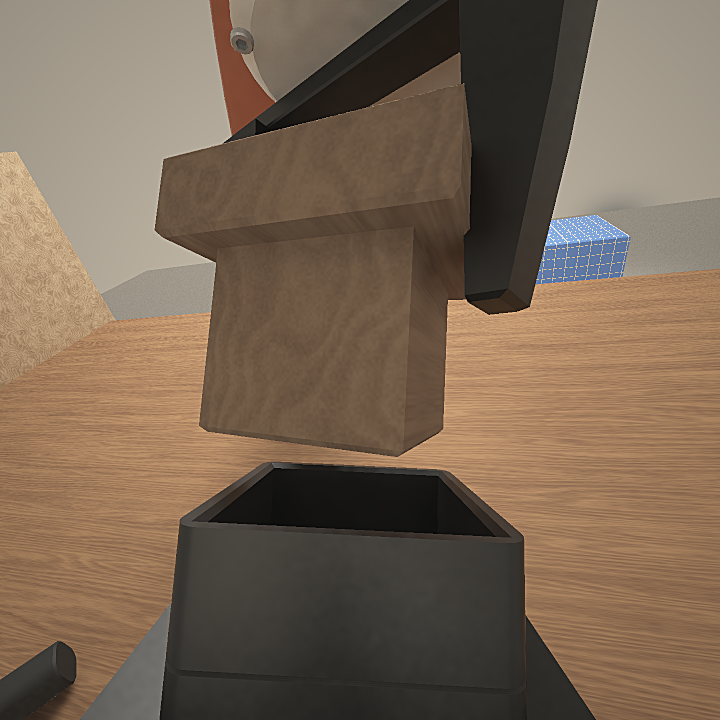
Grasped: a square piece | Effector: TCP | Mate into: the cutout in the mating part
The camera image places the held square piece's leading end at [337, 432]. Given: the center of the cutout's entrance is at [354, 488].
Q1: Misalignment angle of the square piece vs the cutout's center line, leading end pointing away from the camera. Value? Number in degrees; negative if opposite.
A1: 1
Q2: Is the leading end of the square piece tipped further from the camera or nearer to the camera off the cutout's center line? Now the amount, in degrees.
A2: Further, 1°
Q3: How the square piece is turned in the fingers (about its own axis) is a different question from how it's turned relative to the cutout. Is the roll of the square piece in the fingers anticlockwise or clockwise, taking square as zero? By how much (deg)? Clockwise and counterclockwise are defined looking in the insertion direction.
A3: Anticlockwise, 17°
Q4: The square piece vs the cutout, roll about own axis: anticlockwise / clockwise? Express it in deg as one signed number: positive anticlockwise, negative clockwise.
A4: -21
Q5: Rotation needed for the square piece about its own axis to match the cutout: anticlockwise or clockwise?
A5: Anticlockwise
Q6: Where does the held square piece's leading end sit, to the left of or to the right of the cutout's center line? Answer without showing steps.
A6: Left
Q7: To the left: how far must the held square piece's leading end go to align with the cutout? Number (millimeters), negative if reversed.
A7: -3.7
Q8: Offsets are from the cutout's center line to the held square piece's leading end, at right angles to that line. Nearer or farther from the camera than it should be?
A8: farther
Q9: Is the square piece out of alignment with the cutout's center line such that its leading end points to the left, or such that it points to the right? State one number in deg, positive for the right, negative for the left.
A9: -1
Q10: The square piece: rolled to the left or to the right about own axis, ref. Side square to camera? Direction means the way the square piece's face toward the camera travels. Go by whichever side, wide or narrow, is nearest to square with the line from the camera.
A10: Left
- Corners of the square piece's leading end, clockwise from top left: [207, 431], [306, 420], [437, 433], [397, 457]
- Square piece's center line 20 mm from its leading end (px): [344, 334]
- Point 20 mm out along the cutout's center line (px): [358, 382]
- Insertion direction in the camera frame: [-0.04, 0.99, -0.13]
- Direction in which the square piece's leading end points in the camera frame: [-0.06, 0.99, -0.10]
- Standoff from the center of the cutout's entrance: 9.8 mm
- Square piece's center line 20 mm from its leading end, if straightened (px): [342, 334]
